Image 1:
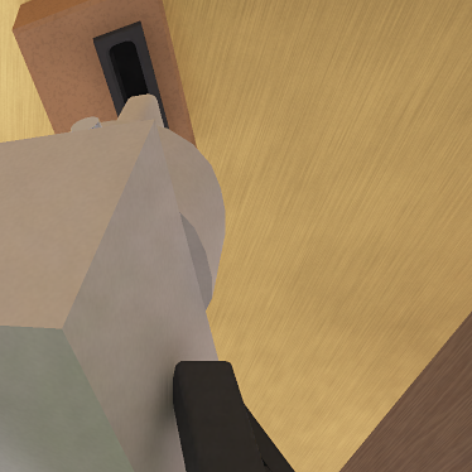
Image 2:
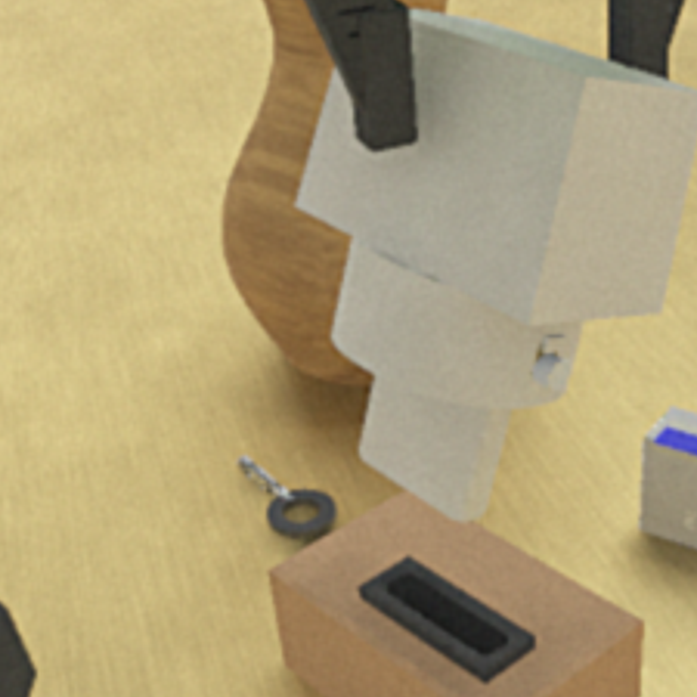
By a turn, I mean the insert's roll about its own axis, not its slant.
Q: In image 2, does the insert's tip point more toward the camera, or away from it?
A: away
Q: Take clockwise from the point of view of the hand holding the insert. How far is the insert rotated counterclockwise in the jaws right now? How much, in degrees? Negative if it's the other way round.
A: 21
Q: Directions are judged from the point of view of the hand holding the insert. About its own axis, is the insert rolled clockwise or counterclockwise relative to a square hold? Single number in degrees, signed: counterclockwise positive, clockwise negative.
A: 21
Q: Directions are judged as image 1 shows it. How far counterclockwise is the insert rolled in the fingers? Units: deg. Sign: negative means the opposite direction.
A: 21
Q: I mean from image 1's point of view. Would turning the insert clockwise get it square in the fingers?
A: yes
